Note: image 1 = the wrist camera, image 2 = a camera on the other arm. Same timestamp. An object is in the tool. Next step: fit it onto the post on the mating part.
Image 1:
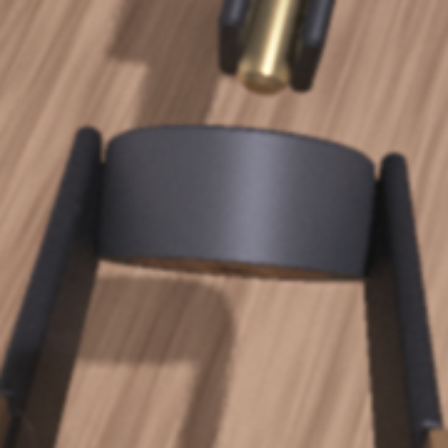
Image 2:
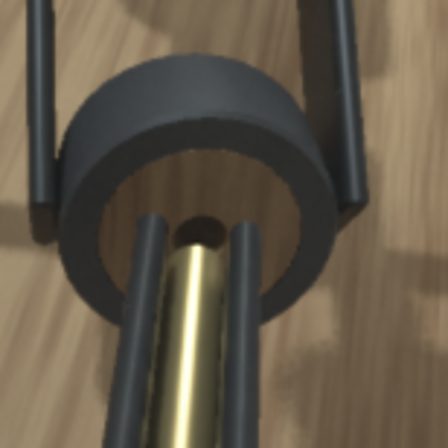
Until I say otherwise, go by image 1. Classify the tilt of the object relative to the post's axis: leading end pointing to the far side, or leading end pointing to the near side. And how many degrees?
3° to the near side

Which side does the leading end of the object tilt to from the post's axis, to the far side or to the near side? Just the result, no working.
Near side

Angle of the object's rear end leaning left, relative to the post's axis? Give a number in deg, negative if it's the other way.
-9

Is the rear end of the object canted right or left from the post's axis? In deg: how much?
9° right

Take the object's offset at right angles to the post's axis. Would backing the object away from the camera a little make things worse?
Yes
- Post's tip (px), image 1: (259, 89)
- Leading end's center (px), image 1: (241, 154)
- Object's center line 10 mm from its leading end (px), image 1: (236, 218)
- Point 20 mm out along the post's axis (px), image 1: (228, 213)
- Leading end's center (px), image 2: (200, 238)
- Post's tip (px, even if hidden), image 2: (196, 262)
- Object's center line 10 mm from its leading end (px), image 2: (193, 200)
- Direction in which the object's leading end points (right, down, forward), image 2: [0.14, 0.60, -0.79]
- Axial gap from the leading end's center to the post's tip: 10 mm
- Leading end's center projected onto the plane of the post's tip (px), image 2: (197, 282)
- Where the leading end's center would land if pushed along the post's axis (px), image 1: (256, 95)

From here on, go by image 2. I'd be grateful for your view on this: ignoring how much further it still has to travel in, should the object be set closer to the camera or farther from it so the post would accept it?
closer
